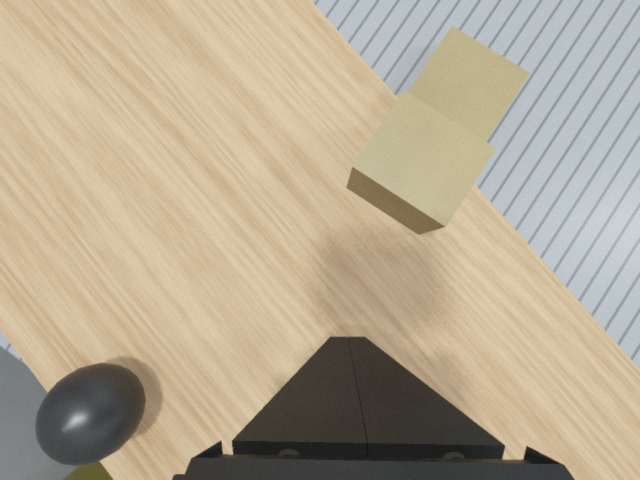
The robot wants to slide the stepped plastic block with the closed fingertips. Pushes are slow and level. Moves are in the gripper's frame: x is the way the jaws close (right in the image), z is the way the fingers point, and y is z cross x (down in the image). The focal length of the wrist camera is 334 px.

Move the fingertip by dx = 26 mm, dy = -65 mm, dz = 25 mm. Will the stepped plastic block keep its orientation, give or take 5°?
Yes.

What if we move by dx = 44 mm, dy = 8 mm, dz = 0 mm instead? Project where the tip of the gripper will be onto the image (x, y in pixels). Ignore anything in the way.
(450, 359)

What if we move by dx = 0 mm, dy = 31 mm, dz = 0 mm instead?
(345, 401)
